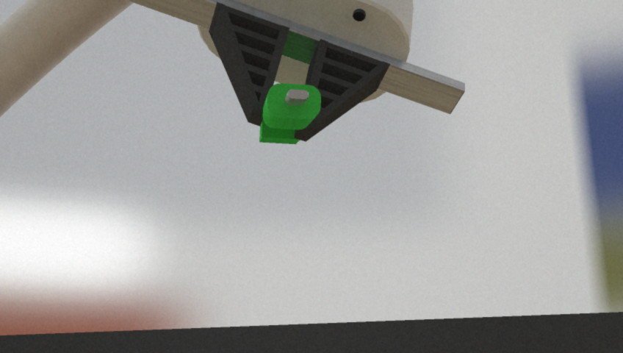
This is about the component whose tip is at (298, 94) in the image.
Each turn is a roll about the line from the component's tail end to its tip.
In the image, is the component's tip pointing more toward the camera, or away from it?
toward

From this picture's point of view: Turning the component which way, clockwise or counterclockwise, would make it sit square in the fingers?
clockwise

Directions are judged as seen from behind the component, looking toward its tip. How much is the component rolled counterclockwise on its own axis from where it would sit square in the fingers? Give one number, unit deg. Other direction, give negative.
-15

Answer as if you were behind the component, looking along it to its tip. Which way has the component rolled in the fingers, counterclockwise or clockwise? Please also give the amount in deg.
15° clockwise
